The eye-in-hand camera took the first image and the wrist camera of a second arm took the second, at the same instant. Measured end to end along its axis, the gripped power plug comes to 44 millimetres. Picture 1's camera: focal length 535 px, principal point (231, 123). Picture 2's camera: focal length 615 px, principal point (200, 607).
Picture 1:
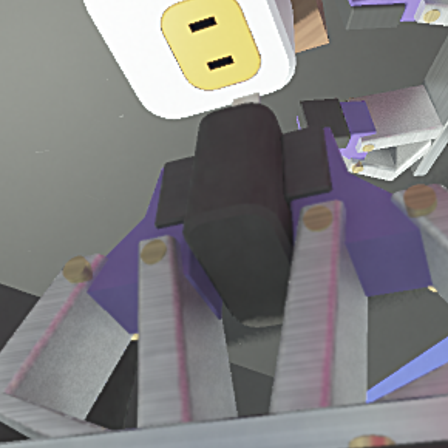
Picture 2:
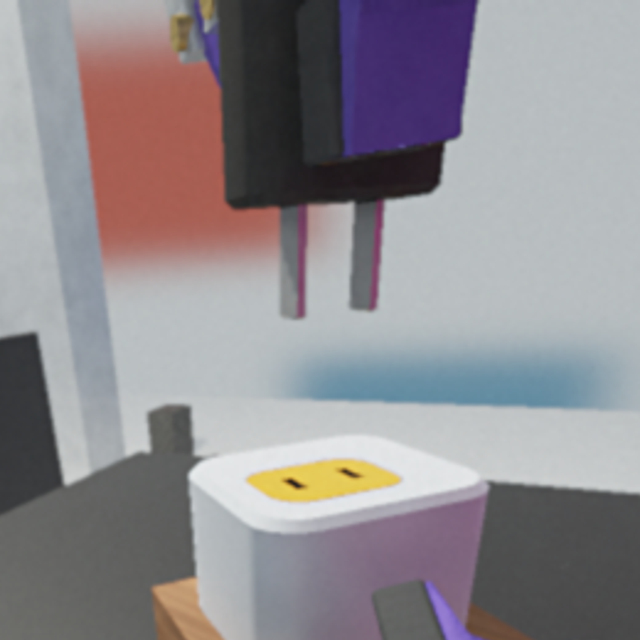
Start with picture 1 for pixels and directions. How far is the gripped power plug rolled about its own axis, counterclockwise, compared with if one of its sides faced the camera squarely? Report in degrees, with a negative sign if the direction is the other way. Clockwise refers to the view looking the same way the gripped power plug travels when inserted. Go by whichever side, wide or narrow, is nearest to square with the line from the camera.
20
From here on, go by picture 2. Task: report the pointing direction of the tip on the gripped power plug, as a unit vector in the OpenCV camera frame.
[0.07, 0.86, 0.50]
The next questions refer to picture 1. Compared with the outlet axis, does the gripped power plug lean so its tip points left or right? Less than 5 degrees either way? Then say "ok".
ok
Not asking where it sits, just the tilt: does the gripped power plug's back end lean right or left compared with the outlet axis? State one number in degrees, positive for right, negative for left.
1
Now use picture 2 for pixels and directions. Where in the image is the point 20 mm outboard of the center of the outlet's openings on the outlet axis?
(325, 374)
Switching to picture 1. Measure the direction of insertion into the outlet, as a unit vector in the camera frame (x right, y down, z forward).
[0.07, -0.60, 0.80]
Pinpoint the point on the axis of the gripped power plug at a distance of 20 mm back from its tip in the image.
(254, 177)
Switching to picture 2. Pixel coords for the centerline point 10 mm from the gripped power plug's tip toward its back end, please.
(330, 242)
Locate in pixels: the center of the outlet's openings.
(322, 478)
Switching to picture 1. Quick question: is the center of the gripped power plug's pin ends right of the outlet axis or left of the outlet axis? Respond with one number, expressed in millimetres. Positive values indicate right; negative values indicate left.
13.3
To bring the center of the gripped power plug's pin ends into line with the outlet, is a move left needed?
Yes
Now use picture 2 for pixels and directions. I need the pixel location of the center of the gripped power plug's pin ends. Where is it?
(327, 314)
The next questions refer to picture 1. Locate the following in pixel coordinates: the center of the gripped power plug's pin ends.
(255, 118)
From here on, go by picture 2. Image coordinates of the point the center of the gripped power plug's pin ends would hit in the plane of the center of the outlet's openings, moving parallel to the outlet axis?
(322, 500)
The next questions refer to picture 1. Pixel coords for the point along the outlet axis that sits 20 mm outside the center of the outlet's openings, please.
(203, 83)
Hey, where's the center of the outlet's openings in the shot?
(211, 44)
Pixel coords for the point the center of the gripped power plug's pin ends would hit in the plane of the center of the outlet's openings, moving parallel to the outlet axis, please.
(259, 52)
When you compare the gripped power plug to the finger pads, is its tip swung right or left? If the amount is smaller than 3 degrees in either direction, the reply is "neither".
neither
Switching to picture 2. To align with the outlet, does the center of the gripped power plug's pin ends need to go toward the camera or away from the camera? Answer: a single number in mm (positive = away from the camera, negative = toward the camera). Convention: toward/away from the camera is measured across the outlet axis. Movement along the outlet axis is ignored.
13.4
